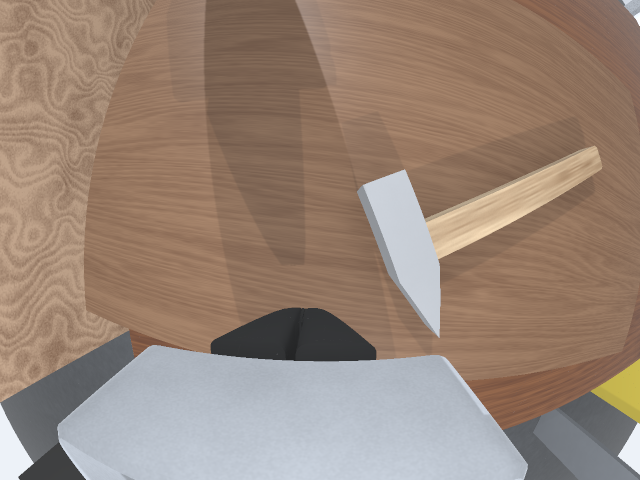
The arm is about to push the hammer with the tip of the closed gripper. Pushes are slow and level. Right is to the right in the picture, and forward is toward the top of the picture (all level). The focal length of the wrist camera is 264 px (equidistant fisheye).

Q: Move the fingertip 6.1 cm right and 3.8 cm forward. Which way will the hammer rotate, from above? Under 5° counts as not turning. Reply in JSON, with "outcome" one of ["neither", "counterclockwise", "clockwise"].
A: {"outcome": "neither"}

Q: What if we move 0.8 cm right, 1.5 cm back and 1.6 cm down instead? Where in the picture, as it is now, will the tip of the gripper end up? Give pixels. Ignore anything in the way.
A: (319, 332)
